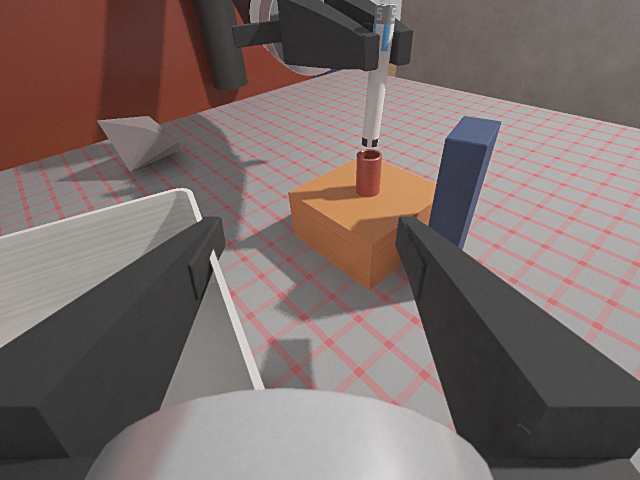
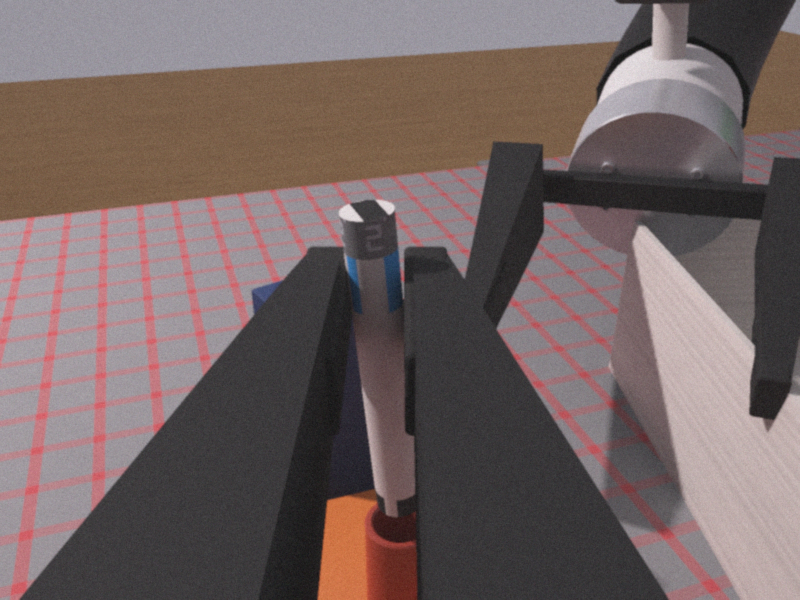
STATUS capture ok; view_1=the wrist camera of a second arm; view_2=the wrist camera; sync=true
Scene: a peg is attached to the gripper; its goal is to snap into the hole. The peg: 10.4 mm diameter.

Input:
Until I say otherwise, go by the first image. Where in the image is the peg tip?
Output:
[369, 144]

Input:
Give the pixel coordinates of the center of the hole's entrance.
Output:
[369, 154]

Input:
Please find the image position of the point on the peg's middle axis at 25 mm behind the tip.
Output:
[374, 103]

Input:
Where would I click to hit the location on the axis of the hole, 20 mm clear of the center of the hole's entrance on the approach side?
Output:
[370, 123]

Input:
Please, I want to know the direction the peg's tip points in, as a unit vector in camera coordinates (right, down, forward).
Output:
[-0.02, 0.78, 0.63]

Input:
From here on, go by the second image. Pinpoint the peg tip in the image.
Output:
[399, 500]

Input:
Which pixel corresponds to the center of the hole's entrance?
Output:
[399, 520]

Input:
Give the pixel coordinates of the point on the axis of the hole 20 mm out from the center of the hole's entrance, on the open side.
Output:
[399, 455]

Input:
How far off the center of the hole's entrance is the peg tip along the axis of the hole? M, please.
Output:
0.007 m

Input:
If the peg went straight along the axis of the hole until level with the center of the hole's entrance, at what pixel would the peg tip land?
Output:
[399, 521]

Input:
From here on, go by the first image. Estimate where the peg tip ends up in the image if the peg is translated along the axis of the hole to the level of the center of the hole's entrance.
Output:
[369, 154]

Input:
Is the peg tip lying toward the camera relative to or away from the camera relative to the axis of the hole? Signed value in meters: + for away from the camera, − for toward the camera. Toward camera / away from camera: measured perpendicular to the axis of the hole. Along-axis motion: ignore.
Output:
0.000

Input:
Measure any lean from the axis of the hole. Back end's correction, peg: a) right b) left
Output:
b

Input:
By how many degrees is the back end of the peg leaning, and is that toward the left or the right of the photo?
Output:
4°, toward the right.

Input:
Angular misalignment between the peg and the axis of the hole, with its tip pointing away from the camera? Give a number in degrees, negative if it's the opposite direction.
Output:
-2

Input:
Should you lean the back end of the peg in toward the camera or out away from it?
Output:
toward

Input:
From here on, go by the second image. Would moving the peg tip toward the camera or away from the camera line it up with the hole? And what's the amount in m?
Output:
0.000 m

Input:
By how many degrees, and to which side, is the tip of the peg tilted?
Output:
5° to the right

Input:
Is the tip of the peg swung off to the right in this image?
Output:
Yes.

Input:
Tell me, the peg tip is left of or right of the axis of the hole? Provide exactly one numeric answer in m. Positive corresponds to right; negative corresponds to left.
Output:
0.000

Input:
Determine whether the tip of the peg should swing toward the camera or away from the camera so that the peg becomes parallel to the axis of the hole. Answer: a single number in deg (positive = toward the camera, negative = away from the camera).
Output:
0
